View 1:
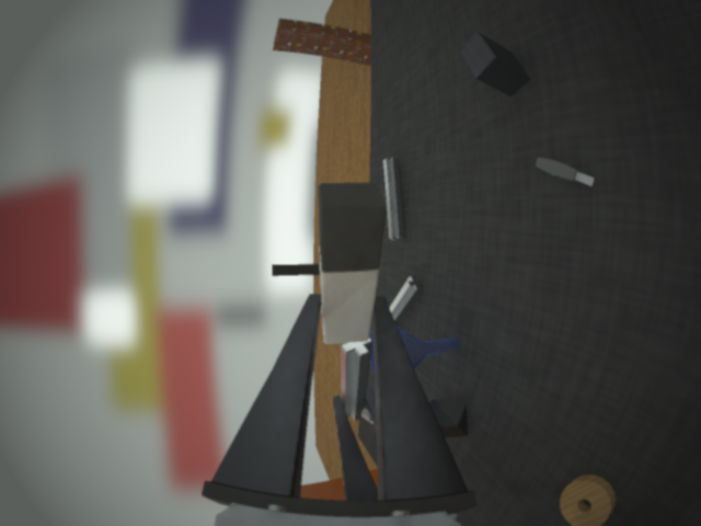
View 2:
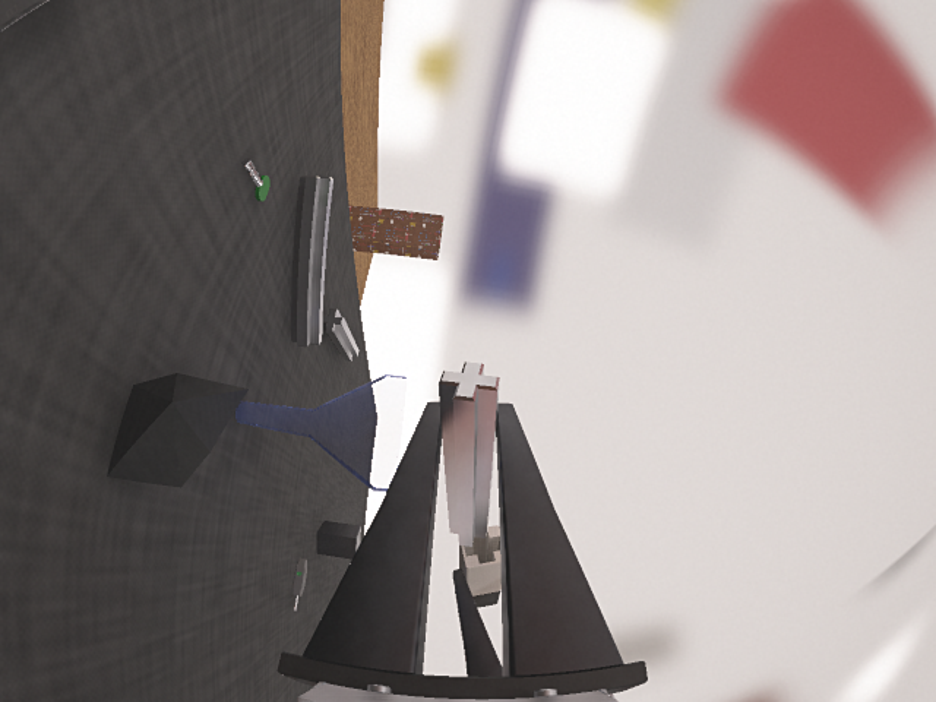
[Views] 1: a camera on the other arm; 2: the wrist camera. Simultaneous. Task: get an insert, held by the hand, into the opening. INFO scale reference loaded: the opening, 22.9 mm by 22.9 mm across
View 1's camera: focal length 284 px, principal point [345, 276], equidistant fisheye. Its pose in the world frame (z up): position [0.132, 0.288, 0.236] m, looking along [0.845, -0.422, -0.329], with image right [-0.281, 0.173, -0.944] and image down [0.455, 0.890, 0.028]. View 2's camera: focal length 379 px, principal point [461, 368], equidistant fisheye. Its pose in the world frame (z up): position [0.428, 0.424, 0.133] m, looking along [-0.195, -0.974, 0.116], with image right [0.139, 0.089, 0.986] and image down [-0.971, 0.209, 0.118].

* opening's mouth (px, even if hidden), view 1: [344, 325]
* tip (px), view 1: [356, 343]
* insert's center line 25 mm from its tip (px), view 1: [355, 364]
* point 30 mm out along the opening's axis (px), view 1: [343, 353]
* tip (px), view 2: [469, 530]
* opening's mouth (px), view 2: [483, 546]
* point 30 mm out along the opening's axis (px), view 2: [485, 520]
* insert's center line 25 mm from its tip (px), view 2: [469, 508]
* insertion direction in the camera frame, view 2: [0.00, 0.81, 0.58]
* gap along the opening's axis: 20 mm
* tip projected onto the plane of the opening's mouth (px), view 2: [468, 547]
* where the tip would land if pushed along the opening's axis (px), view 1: [358, 323]

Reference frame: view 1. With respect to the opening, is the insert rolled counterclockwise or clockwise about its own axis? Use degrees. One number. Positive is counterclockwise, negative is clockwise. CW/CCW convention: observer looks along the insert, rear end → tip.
-21.9

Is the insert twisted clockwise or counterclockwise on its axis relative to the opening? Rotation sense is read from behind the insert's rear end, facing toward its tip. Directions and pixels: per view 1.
clockwise

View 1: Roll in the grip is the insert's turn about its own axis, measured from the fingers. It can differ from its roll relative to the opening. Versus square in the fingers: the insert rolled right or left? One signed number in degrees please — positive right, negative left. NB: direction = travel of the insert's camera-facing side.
9.4

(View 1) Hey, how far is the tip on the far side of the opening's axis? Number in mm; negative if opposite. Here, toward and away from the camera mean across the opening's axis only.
3

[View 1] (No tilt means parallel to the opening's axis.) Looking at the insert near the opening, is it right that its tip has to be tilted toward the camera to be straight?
Yes
